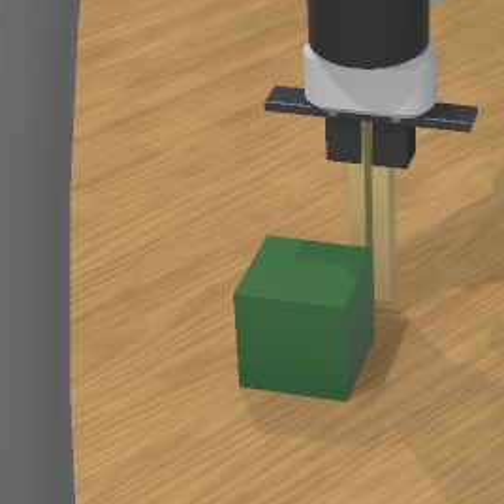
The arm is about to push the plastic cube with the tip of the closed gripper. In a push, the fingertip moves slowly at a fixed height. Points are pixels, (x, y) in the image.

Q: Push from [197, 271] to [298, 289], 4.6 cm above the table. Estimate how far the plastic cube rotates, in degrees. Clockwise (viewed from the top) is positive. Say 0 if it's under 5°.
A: 0

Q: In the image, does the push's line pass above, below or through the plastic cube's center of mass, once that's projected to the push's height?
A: Through it

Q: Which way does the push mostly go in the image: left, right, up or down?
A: right
